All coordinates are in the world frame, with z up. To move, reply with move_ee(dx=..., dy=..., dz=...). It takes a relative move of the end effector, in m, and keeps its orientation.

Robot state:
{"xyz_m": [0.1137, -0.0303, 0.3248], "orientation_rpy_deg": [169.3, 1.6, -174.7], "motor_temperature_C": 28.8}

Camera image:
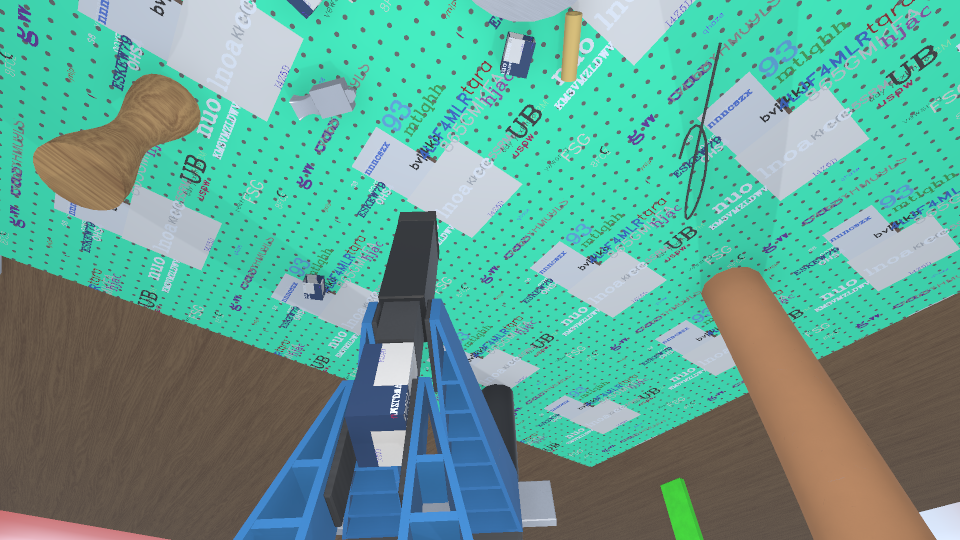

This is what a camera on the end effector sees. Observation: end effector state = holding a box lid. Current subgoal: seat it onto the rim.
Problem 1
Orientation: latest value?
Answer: [169.3, 1.6, -174.7]
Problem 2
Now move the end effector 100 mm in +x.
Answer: move_ee(dx=0.1000, dy=0.0000, dz=0.0000)
